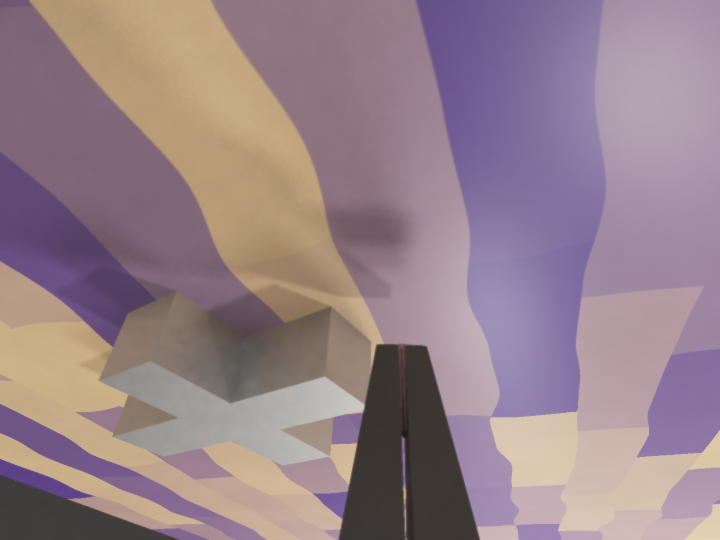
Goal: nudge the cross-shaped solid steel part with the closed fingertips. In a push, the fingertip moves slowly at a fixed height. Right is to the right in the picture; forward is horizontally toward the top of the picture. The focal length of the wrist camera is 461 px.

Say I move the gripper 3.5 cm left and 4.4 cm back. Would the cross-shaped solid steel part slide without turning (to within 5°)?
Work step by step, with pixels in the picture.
The push goes from [400, 348] to [296, 408].
In the picture, it goes mostly left.
The center of mass is at [237, 390]. Projected to the push's height, it's at [235, 398].
The push's line passes below the center of mass.
Pushing left, below the center of mass, turns it clockwise.
Answer: No.

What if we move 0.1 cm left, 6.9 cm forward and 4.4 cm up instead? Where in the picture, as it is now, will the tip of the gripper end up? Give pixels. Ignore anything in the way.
[439, 372]
